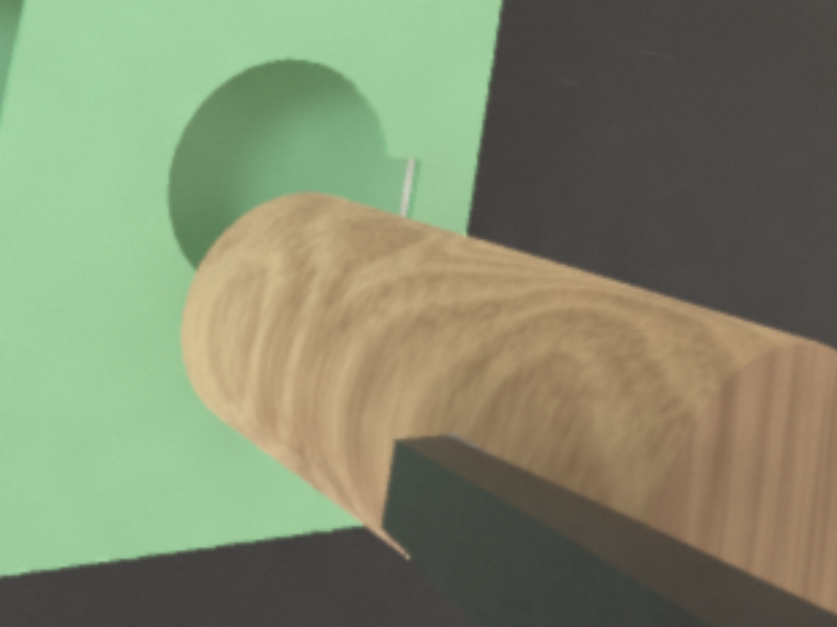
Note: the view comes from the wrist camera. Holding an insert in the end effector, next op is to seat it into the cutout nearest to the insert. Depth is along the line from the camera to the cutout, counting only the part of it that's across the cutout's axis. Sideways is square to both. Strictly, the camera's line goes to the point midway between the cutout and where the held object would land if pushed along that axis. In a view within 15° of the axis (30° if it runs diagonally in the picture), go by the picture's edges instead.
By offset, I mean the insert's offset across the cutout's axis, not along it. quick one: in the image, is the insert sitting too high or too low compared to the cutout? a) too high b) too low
b
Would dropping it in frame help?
No
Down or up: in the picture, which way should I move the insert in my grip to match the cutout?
up
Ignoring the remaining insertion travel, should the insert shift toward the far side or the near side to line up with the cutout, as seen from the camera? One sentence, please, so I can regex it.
It should shift toward the near side.
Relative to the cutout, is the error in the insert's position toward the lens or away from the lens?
Away from the lens
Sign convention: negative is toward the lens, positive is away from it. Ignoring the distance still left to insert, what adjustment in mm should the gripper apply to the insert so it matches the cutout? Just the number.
-10.3
